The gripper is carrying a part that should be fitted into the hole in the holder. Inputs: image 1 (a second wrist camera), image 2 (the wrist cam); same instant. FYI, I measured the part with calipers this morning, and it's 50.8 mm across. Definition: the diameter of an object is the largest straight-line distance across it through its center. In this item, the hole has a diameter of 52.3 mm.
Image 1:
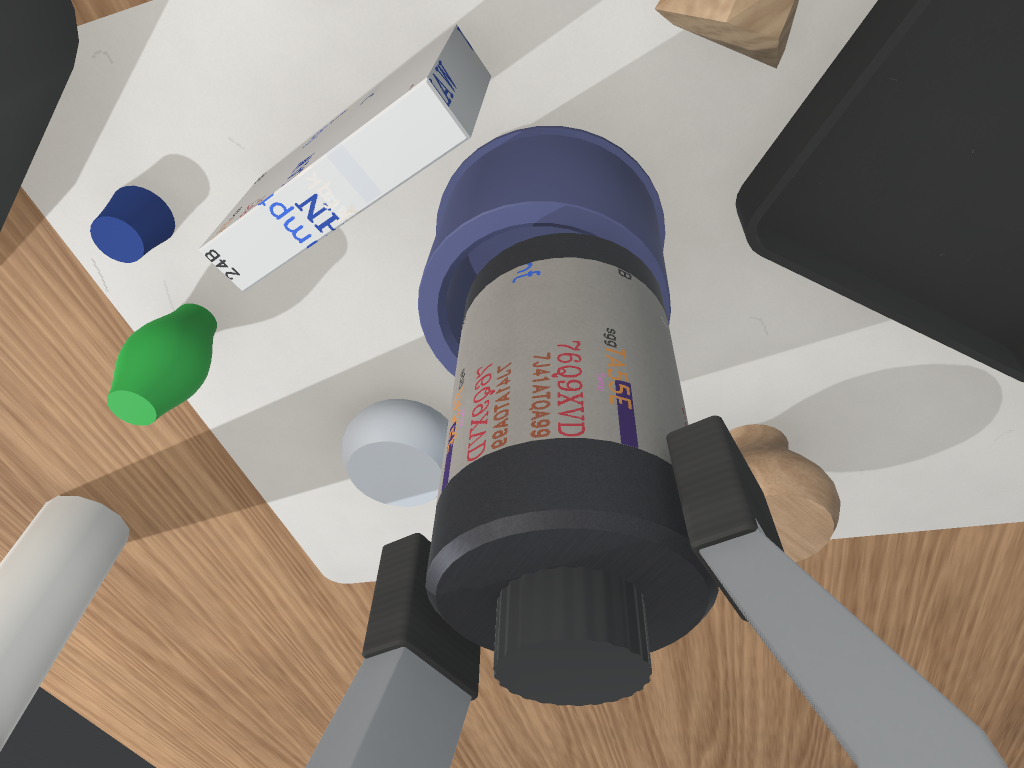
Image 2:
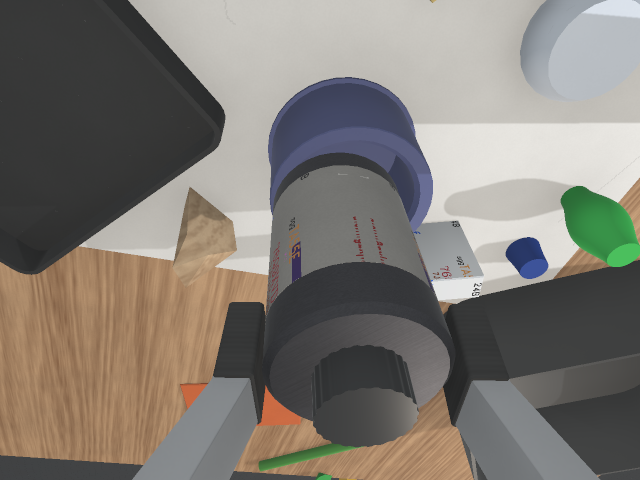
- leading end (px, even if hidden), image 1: [563, 314]
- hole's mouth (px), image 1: [542, 318]
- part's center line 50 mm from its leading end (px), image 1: [567, 464]
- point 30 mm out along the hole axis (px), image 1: [536, 393]
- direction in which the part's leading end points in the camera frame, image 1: [0.04, -0.69, 0.72]
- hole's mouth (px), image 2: [351, 202]
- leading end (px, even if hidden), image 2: [336, 207]
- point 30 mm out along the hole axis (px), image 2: [361, 251]
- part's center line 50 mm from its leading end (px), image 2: [348, 293]
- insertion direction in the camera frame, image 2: [-0.06, -0.65, 0.76]
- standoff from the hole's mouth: 3 mm
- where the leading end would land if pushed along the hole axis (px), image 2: [335, 203]
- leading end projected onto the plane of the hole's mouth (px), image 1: [563, 308]
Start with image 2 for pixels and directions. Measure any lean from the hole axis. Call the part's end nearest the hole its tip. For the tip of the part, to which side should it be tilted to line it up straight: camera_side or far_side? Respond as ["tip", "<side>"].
["tip", "camera_side"]
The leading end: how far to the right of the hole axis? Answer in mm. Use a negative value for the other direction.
-7
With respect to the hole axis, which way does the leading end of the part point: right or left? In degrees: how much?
0°
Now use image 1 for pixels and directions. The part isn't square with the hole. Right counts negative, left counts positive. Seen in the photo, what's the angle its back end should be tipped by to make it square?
3°
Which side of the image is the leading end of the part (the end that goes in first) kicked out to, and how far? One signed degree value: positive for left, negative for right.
3°
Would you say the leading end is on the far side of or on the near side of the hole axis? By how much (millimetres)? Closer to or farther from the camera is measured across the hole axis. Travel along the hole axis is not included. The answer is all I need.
near side, 4 mm
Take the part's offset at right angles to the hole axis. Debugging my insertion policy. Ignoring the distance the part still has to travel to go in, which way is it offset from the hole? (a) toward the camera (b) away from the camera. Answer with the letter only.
a
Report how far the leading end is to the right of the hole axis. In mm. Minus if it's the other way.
5
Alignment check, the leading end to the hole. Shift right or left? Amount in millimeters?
left, 5 mm
